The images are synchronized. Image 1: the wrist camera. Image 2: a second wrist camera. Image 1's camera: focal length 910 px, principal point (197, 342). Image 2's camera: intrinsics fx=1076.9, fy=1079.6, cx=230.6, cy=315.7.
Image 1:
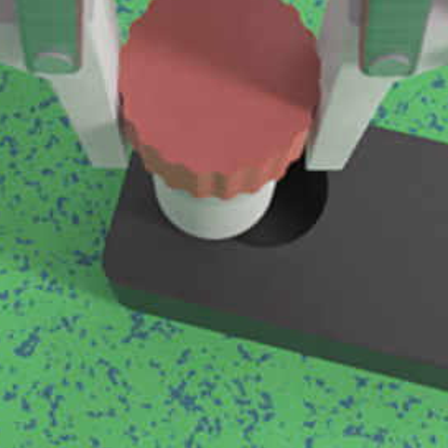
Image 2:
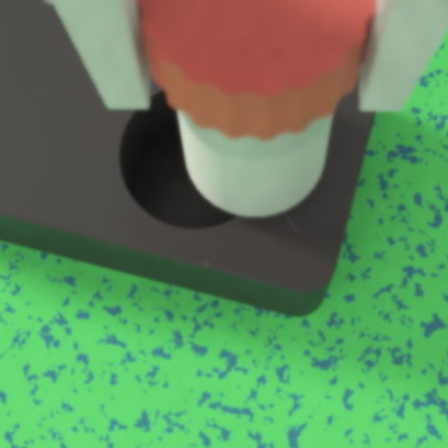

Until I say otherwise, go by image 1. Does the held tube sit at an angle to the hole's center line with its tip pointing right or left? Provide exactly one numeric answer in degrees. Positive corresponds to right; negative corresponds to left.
-1

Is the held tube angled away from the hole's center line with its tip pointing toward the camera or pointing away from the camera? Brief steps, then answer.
If it were straight, the held tube would be seen about 20° from end-on
It's seen about 16° from end-on
Its rear end leans 20 - 16 = 4° toward the camera, so its tip points away from the camera
Answer: Away

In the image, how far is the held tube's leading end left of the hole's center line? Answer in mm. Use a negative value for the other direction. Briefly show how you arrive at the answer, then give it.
Tip at (213, 182), hole at (264, 185)
Gap along the axis ≈ 1.8 mm
Pushed straight in, it lands at (213, 185)
Its miss has a component of 50.4 px left
Scale that way ≈ 5.0 px/mm
Offset = 50.4 / 5.0 = 10.1 mm
Answer: 10.1
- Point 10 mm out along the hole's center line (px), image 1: (267, 167)
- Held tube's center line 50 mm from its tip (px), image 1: (219, 83)
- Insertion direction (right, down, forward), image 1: [0.01, 0.17, 0.99]
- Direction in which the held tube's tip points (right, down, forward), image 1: [0.00, 0.11, 0.99]
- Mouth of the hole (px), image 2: (195, 155)
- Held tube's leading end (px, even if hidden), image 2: (255, 151)
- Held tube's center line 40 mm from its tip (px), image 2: (255, 37)
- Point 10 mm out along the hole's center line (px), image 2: (192, 135)
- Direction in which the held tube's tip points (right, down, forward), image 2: [0.02, 0.23, 0.97]
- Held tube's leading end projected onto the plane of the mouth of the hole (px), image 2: (255, 155)
